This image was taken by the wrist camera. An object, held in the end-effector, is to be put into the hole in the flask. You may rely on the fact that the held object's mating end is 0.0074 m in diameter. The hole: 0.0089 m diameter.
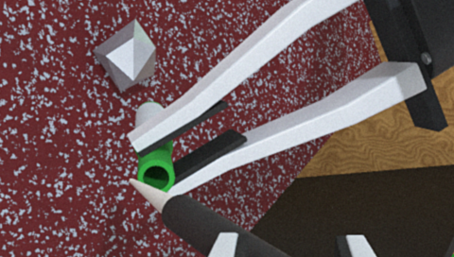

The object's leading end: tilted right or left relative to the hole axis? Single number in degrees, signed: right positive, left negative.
-20.9
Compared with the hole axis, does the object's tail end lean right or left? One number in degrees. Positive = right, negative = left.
20.9
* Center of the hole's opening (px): [156, 178]
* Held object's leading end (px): [131, 180]
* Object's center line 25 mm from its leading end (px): [160, 200]
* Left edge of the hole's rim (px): [142, 177]
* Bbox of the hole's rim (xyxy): [143, 165, 169, 190]
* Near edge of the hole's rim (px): [156, 165]
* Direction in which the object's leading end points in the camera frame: [-0.58, -0.28, 0.77]
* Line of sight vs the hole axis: 15.0°
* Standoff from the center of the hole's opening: 2.3 mm
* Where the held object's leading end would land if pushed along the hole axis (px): [131, 178]
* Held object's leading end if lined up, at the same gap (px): [156, 179]
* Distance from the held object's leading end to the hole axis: 8.2 mm
